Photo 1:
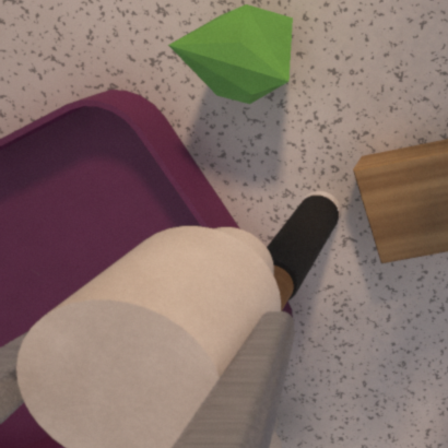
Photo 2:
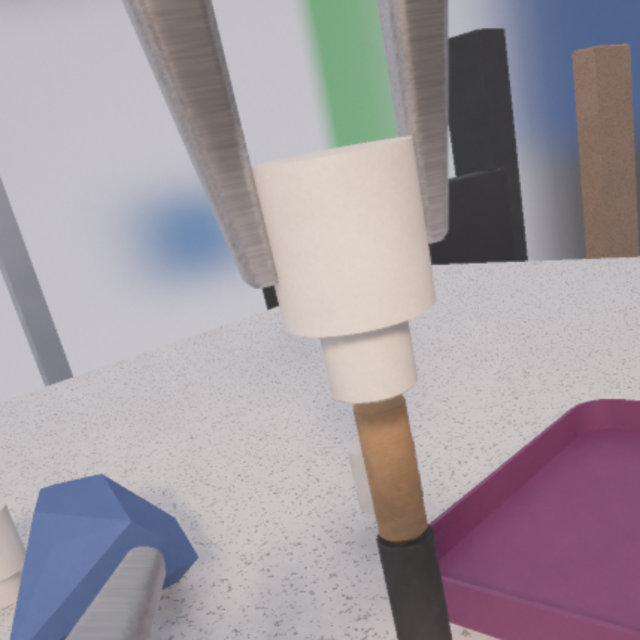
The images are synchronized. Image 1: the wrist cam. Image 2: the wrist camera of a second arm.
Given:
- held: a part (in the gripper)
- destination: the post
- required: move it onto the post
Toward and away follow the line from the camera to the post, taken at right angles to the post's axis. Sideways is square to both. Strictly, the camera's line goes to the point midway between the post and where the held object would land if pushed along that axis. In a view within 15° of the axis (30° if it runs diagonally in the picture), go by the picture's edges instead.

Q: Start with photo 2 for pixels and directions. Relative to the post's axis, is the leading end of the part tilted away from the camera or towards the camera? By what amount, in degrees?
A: 3° away

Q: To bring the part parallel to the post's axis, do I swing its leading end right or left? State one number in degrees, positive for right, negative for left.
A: 0

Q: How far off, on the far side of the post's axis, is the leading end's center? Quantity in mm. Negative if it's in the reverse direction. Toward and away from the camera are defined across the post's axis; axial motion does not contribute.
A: -40.8

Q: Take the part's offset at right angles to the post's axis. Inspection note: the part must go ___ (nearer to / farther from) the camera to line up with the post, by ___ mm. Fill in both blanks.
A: Farther from, 40.8 mm
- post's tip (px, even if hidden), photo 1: (221, 357)
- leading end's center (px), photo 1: (232, 265)
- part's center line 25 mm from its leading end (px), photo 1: (187, 315)
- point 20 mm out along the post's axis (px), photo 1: (191, 402)
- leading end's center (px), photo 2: (375, 386)
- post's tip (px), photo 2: (377, 396)
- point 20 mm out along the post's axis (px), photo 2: (364, 329)
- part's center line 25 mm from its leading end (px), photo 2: (353, 278)
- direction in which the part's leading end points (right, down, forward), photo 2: [0.17, 0.89, 0.42]
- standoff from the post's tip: 15.9 mm
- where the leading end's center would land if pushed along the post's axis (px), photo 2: (387, 449)
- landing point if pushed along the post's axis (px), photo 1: (255, 238)
